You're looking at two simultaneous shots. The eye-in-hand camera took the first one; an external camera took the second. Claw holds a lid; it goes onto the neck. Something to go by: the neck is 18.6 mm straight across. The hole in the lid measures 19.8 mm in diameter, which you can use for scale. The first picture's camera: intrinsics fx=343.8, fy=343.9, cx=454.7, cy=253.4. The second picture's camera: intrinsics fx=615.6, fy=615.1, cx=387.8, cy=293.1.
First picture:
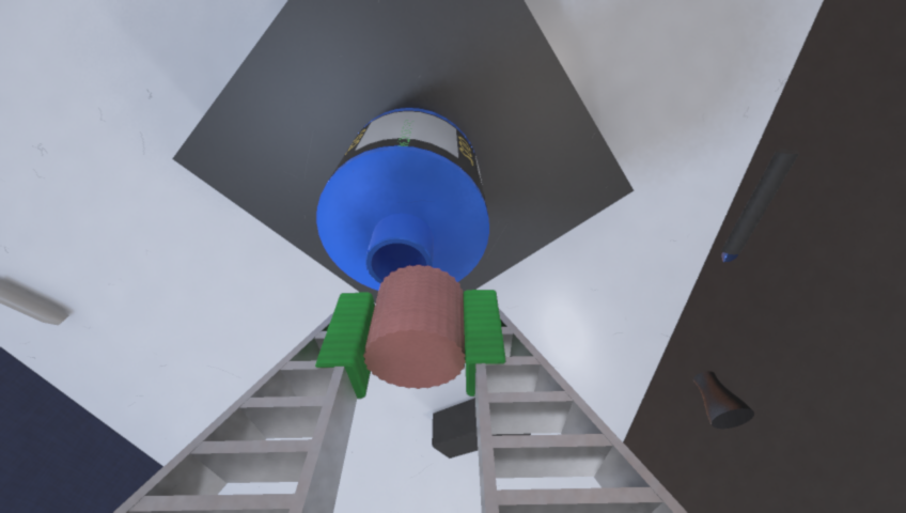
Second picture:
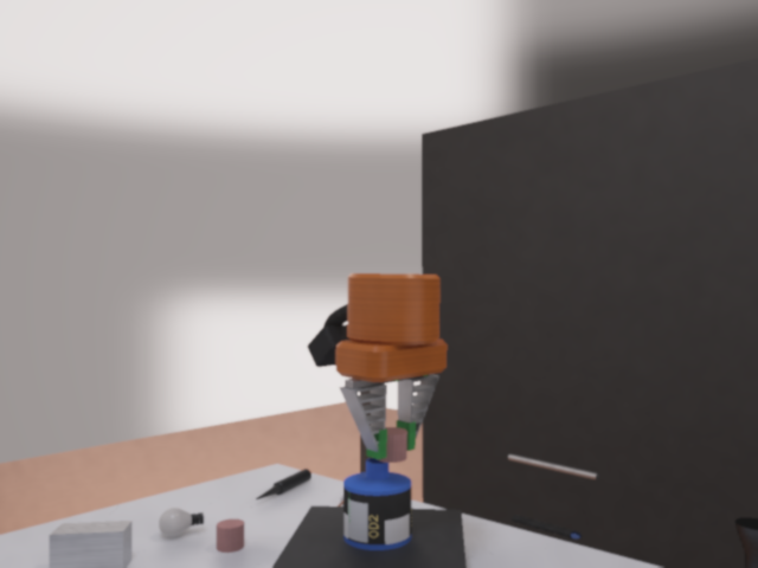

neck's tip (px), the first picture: (399, 265)
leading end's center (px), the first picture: (421, 297)
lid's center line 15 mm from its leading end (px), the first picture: (417, 339)
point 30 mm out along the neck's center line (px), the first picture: (384, 355)
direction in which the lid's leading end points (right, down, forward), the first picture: [-0.01, -0.63, 0.78]
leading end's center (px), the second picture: (391, 458)
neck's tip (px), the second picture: (377, 460)
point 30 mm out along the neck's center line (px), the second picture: (377, 422)
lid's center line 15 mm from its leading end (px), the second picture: (391, 439)
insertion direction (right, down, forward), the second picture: [0.00, 1.00, -0.01]
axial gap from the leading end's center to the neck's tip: 0.003 m
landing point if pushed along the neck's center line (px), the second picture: (391, 461)
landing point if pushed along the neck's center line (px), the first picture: (421, 291)
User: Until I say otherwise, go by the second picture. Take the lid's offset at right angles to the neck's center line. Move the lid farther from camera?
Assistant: Yes
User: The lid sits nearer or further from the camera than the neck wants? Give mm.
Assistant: Nearer, 3 mm.
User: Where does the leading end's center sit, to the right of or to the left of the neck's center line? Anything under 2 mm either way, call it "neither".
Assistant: right
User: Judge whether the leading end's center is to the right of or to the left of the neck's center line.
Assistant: right
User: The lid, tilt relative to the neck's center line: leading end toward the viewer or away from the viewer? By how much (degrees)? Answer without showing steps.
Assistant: 2° away
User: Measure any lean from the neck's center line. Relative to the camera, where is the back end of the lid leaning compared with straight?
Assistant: Toward the camera
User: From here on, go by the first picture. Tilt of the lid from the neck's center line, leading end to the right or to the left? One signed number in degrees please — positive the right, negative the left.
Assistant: 1
